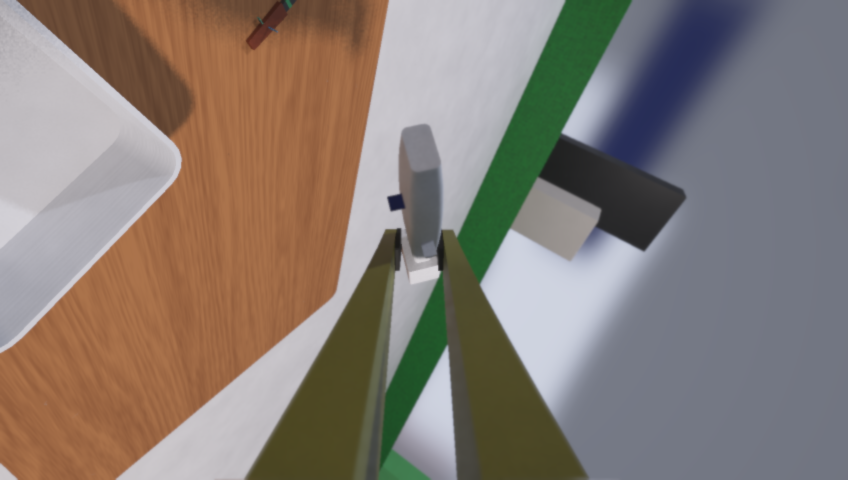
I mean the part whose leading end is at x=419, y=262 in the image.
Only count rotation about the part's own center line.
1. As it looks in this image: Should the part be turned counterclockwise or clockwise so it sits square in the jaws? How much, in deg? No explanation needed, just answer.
14° clockwise

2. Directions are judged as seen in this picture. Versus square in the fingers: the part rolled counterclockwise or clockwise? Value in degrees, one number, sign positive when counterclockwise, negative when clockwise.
14

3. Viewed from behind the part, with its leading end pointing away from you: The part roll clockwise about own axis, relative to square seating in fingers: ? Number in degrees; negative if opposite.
-14

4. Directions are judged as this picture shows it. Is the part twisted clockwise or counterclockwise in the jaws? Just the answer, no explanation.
counterclockwise
